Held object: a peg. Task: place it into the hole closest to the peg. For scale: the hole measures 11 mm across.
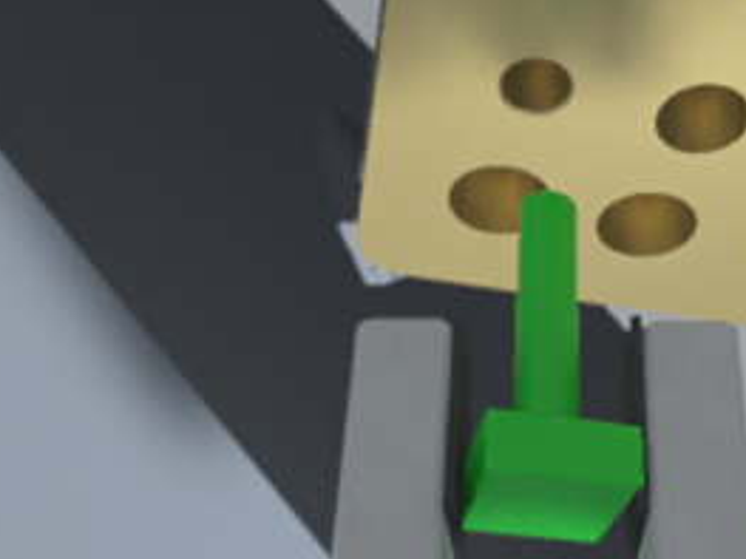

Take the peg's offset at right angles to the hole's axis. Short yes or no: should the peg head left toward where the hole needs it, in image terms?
Yes
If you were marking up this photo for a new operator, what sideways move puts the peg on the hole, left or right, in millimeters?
Left, 1.9 mm
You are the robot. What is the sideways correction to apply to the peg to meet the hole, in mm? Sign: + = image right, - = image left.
-1.9 mm
